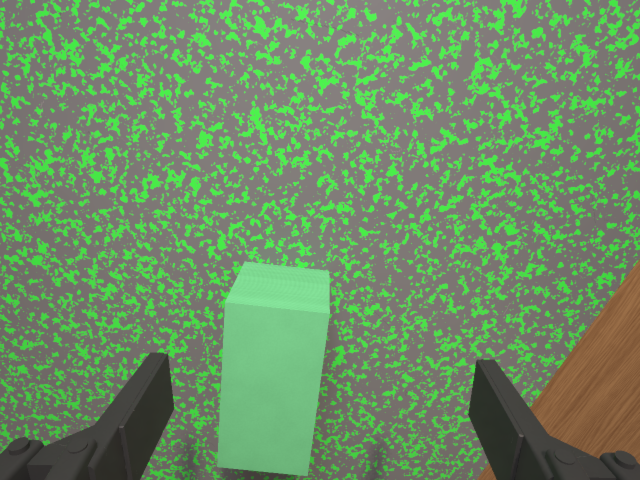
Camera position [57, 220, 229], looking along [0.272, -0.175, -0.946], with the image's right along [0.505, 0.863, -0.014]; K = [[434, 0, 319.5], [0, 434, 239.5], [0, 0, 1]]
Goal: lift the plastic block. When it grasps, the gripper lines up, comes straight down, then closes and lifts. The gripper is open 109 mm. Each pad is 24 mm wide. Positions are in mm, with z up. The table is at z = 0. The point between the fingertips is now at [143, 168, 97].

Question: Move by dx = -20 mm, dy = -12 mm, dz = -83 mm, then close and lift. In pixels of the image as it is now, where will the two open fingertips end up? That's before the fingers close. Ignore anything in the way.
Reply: [183, 266] and [386, 270]

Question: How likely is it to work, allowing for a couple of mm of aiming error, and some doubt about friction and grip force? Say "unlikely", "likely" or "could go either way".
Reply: likely
